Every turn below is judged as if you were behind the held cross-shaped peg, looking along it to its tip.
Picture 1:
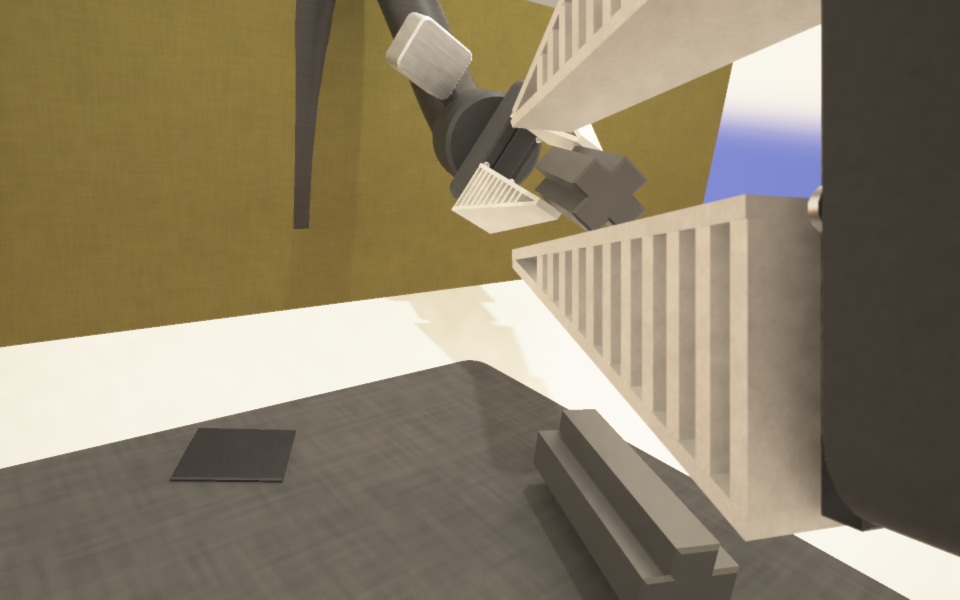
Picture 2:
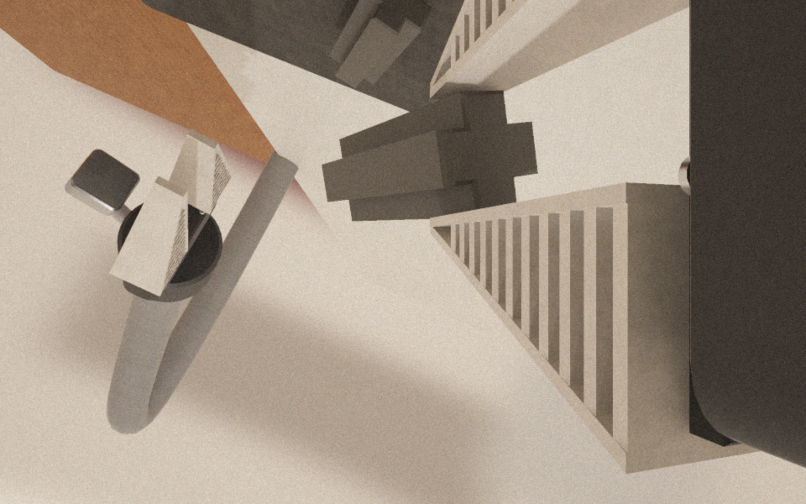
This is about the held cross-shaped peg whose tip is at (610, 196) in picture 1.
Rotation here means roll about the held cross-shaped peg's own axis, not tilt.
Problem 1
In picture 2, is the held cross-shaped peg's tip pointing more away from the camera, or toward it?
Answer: away
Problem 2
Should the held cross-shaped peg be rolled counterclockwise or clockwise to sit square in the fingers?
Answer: clockwise
